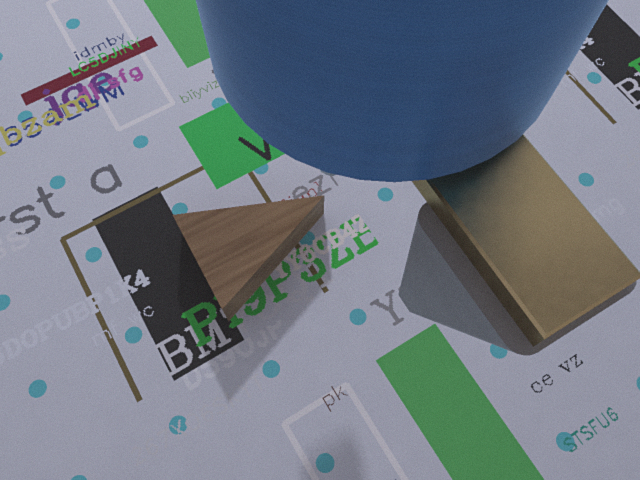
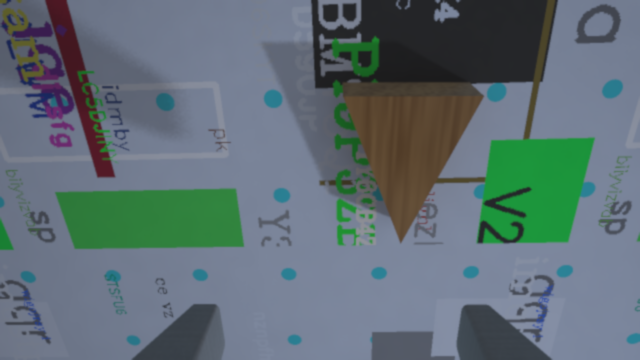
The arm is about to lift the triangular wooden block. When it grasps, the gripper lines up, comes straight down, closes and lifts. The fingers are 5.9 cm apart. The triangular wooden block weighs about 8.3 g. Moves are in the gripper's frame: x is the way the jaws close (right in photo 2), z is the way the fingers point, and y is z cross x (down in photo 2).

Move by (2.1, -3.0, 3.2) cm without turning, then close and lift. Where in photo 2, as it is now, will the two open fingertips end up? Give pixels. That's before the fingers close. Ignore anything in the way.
(308, 164) and (519, 162)

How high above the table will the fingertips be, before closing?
1.9 cm

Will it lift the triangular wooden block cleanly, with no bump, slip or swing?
No
